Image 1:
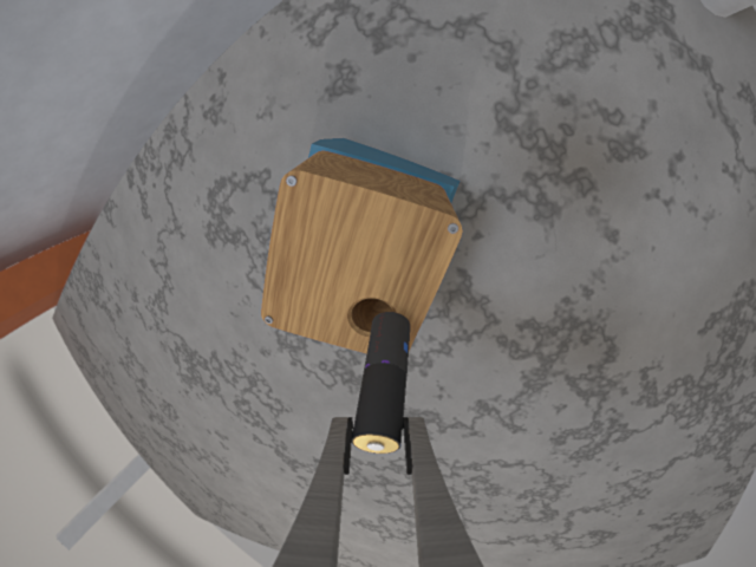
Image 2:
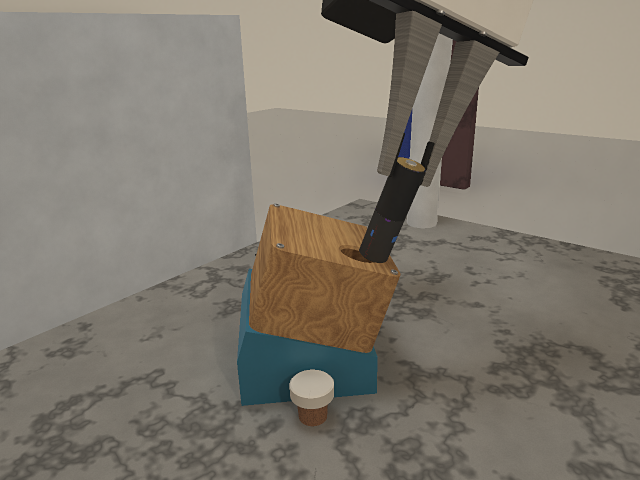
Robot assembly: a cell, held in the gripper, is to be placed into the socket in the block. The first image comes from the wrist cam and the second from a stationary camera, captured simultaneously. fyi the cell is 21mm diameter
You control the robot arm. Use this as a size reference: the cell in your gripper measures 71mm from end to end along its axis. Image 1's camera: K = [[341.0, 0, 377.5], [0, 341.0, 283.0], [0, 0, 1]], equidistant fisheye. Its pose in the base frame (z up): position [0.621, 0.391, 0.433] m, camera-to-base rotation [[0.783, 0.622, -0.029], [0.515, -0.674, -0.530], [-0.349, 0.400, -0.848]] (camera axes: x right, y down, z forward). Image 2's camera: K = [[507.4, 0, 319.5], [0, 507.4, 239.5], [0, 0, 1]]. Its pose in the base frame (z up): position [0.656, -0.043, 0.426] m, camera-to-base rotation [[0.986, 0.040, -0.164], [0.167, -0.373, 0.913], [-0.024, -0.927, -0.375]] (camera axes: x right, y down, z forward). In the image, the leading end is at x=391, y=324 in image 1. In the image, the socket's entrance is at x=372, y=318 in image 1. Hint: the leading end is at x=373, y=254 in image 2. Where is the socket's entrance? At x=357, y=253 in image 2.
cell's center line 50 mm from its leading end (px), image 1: x=381, y=404
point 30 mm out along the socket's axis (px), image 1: x=367, y=355
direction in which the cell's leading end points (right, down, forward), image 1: [0.12, -0.64, 0.76]
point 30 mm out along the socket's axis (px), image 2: x=371, y=213
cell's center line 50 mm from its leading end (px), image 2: x=399, y=191
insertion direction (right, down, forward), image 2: [-0.28, 0.90, 0.33]
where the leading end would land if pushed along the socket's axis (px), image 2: x=372, y=256
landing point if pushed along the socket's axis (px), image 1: x=391, y=322
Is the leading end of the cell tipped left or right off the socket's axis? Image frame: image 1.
right
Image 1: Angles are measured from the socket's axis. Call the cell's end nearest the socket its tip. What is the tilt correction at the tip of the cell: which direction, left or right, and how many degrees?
Left, 3.0°
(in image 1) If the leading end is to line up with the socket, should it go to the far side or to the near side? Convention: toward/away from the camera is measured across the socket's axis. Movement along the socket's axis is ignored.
near side
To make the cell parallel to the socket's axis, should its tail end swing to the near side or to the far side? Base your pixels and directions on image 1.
near side
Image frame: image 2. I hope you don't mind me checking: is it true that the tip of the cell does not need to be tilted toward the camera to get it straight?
No
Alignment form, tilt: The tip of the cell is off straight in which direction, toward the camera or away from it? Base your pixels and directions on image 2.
The tip is off straight by 9.7° away from the camera.
